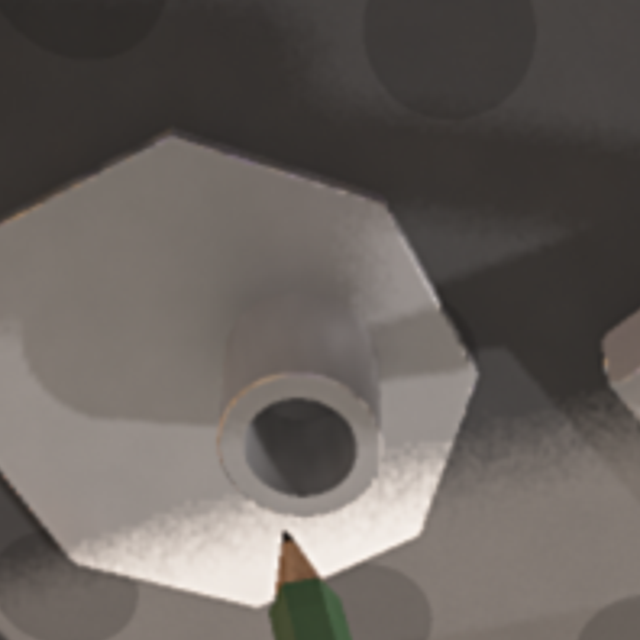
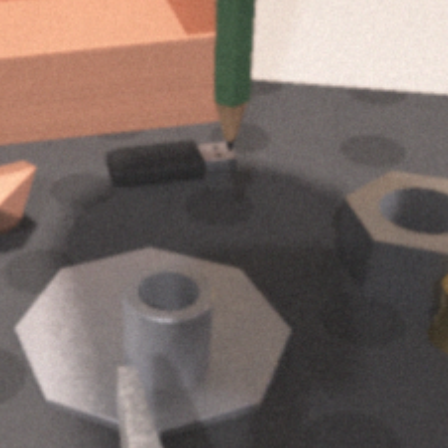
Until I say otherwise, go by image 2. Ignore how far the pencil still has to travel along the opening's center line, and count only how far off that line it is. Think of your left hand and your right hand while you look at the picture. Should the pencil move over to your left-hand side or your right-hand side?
It should move over to the left-hand side.
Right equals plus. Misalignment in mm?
12.3 mm
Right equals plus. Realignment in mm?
-12.3 mm
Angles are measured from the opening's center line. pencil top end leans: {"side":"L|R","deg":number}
{"side":"L","deg":2}
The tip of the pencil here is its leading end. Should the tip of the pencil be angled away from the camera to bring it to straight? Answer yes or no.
no
